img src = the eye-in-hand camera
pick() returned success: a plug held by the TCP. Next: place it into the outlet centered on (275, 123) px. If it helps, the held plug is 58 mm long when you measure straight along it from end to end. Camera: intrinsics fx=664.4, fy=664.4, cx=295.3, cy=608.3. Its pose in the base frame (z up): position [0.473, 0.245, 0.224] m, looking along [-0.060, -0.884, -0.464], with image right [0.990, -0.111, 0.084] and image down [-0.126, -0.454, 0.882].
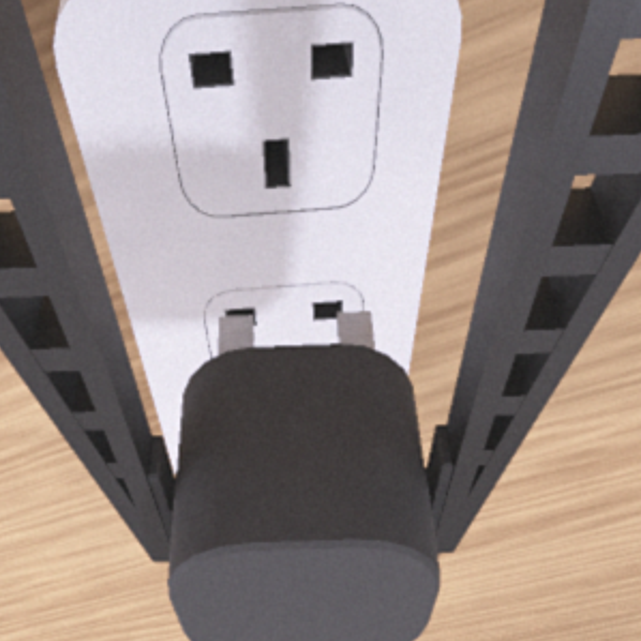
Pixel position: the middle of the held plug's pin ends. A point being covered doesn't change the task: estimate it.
(296, 361)

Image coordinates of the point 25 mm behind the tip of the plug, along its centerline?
(299, 457)

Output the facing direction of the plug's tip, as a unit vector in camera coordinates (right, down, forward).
[-0.02, -0.88, 0.47]

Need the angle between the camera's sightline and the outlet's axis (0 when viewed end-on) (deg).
26.3

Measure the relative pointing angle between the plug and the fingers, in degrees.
90.0

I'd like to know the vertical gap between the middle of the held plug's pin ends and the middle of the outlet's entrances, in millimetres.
37.5

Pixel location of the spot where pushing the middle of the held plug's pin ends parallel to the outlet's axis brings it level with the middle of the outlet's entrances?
(282, 244)

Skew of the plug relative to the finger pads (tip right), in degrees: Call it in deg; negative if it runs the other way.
0.0

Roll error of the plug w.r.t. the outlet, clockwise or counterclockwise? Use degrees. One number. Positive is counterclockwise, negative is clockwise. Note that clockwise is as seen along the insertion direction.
0.0

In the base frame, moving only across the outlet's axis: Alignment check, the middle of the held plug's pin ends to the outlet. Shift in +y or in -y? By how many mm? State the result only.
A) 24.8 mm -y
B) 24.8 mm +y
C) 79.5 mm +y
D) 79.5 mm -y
B

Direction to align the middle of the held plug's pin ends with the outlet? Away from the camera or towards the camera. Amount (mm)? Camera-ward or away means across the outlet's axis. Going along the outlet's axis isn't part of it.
24.8 mm towards

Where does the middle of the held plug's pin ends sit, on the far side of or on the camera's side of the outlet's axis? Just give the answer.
Far side

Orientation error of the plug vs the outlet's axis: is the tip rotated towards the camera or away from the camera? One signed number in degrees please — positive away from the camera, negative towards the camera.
0.8

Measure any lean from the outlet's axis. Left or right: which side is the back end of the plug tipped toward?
Left

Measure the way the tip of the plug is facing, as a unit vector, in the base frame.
[0.06, -0.01, -1.00]

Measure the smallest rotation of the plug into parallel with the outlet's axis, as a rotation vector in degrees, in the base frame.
[1, 3, 0]

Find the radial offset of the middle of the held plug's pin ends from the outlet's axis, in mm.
24.9
